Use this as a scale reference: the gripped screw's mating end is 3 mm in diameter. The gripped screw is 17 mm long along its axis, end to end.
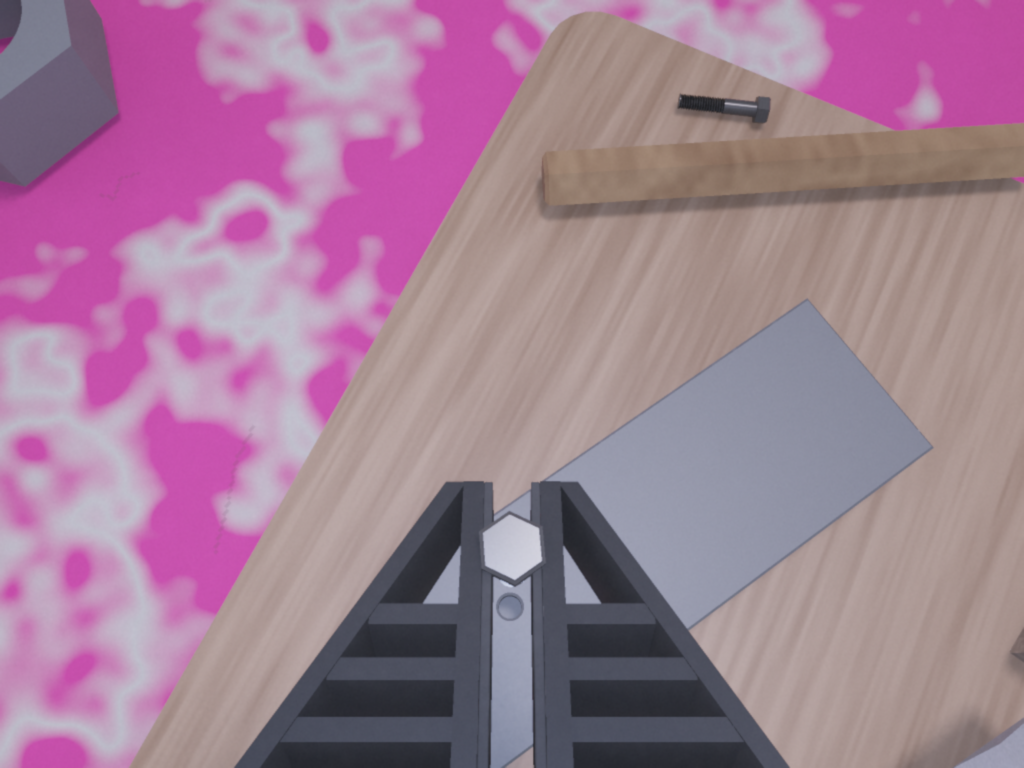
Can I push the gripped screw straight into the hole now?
Yes. It's lined up and straight, so slide it straight in.
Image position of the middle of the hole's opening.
[510, 606]
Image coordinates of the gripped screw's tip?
[512, 570]
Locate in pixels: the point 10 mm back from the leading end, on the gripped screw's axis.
[512, 557]
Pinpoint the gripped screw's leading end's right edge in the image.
[528, 570]
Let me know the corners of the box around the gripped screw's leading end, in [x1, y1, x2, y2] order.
[495, 553, 528, 587]
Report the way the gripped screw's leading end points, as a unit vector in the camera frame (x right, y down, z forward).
[0.00, 0.29, 0.96]
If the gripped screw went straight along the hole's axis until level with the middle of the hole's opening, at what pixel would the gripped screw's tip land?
[512, 609]
